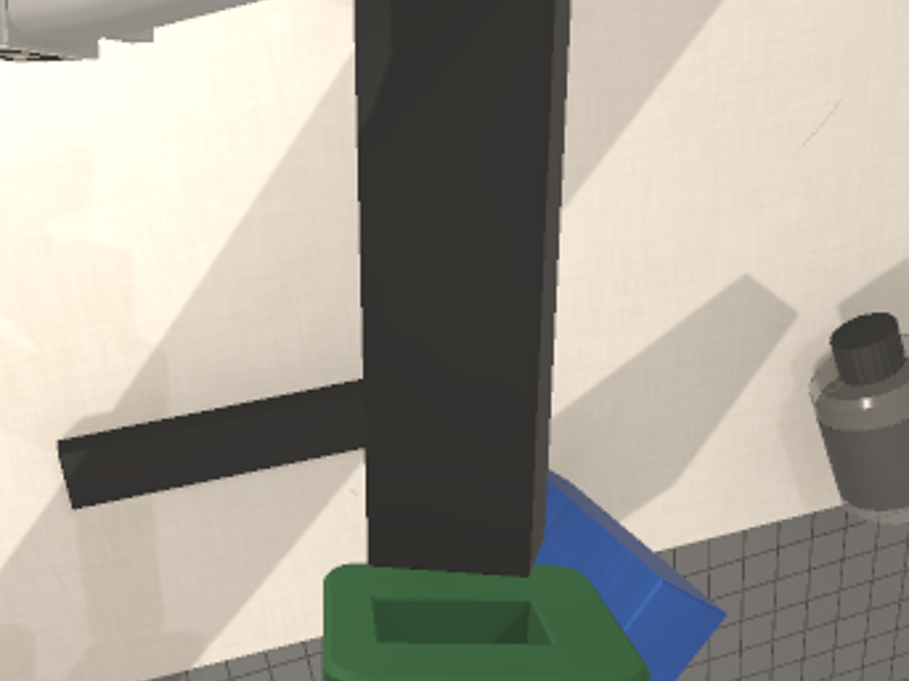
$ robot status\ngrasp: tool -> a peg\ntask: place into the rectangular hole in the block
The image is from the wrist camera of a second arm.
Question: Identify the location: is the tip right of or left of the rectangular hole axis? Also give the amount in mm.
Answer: left, 0.5 mm
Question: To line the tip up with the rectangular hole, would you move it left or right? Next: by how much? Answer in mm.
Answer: right, 0.5 mm
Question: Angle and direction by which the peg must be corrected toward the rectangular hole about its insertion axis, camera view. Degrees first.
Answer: 17° counterclockwise
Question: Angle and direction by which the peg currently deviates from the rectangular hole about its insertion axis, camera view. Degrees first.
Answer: 17° clockwise
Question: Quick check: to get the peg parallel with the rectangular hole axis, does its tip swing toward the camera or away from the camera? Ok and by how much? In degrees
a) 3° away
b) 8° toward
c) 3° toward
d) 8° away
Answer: c
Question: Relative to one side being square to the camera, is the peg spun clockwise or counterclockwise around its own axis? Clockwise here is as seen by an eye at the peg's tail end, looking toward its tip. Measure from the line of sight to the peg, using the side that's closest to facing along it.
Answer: clockwise
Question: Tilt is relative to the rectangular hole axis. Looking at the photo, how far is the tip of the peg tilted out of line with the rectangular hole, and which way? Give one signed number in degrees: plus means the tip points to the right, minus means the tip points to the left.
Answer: 3°
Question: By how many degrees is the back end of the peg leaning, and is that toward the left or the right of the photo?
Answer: 3°, toward the left.
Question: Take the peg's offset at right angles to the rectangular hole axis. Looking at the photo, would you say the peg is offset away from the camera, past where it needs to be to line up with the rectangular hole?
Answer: Yes
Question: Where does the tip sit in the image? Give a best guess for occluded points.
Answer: (458, 552)
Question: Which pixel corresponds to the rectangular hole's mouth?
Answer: (459, 618)
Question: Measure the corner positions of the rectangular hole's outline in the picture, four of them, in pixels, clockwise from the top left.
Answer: (374, 596), (531, 598), (553, 643), (379, 641)
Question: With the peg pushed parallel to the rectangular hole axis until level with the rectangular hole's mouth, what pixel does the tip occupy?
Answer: (454, 612)
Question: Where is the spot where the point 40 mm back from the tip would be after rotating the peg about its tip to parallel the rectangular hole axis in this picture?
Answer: (487, 88)
